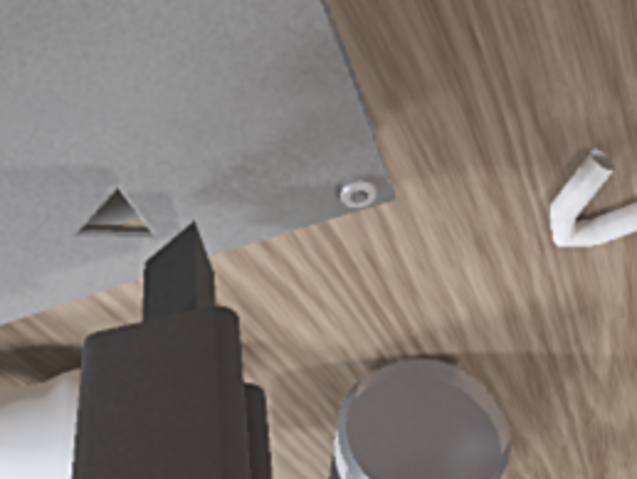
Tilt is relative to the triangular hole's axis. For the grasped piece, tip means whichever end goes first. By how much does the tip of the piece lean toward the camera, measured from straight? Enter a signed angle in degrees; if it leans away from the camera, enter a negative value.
-9°

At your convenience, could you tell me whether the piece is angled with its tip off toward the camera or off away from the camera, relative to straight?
Away

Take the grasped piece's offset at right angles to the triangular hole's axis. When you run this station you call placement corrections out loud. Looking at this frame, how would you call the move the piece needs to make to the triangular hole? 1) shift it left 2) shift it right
1

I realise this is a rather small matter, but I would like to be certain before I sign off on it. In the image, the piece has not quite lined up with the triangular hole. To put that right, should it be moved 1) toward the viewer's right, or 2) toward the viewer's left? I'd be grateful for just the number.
2

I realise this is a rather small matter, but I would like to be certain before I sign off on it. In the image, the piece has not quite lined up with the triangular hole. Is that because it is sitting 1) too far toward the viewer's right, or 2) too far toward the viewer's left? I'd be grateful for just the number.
1

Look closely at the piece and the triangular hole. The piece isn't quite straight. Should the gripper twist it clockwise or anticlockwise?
anticlockwise

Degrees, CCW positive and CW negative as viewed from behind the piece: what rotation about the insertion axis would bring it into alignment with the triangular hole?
8°
